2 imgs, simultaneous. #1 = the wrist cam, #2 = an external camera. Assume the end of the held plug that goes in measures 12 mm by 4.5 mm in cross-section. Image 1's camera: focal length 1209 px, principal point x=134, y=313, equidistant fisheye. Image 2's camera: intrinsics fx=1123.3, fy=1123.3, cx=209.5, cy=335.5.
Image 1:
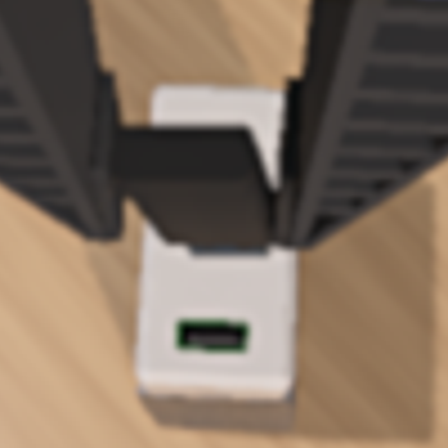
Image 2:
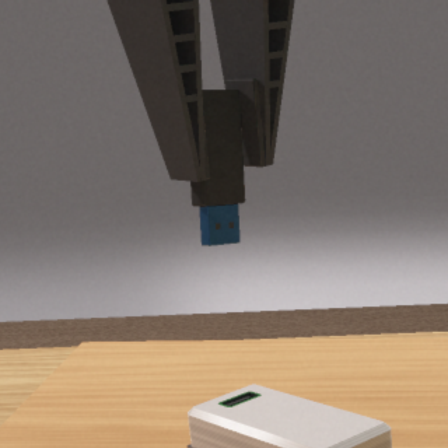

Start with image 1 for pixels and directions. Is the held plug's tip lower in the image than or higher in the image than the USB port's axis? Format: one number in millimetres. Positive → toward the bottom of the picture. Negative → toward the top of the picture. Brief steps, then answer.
Leading end at x=230, y=243, USB port at x=212, y=335
Gap along the axis ≈ 51.7 mm
Pushed straight in, it lands at x=227, y=324
Its miss has a component of 11.0 px toward the top of the picture
Scale that way ≈ 5.08 px/mm
Offset = 11.0 / 5.08 = 2.2 mm
Final answer: -2.2
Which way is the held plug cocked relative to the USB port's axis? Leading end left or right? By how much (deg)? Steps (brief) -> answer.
Leading end at x=230, y=243
30 mm back along its center line: x=201, y=189
If it were straight, that would be at x=232, y=171
The difference has a component of 31.7 px left
At about 7.89 px/mm, that's 31.7 / 7.89 = 4.0 mm
Its tail end leans asin(4.0 / 30) = 8° that way, so its leading end points right
Final answer: 8° right
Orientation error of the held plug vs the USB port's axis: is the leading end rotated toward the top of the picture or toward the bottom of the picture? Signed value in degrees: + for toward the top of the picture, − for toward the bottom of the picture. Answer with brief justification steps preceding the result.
Leading end at x=230, y=243
30 mm back along its center line: x=201, y=189
If it were straight, that would be at x=232, y=171
The difference has a component of 15.6 px toward the bottom of the picture
At about 7.38 px/mm, that's 15.6 / 7.38 = 2.1 mm
Its tail end leans asin(2.1 / 30) = 4° that way, so its leading end points toward the top of the picture
Final answer: 4
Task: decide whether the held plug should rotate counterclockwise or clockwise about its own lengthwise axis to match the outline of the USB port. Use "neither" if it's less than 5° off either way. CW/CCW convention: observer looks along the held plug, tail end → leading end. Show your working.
Across its leading end, its midline runs from x=191, y=242 to x=270, y=243
Matched to the USB port, that would run from x=191, y=242 to x=270, y=243
So it's rolled about 0°
Final answer: neither
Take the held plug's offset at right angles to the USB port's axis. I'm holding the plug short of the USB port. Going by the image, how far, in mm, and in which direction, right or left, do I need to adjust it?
3.0 mm, left
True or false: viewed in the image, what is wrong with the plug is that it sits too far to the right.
True
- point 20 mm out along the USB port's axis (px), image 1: x=212, y=309
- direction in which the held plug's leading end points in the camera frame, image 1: [0.20, 0.17, 0.96]
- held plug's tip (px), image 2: x=221, y=244
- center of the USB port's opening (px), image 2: x=239, y=399
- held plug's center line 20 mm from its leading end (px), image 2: x=217, y=178
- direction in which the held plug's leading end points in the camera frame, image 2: [0.05, 0.99, 0.14]
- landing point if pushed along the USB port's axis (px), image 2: x=237, y=403
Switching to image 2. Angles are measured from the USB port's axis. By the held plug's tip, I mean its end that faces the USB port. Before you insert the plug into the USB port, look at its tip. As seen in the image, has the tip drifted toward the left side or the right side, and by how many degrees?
The left side, 3 degrees
